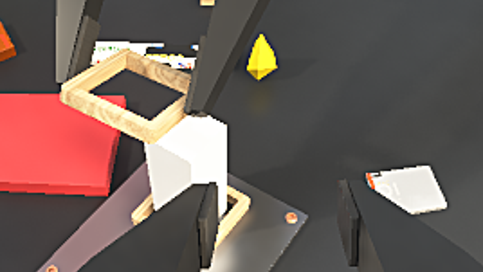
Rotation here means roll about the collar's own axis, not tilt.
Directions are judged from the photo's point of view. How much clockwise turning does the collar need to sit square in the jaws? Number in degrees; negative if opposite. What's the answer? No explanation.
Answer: -11.7
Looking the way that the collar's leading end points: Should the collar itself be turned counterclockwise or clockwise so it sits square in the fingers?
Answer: counterclockwise
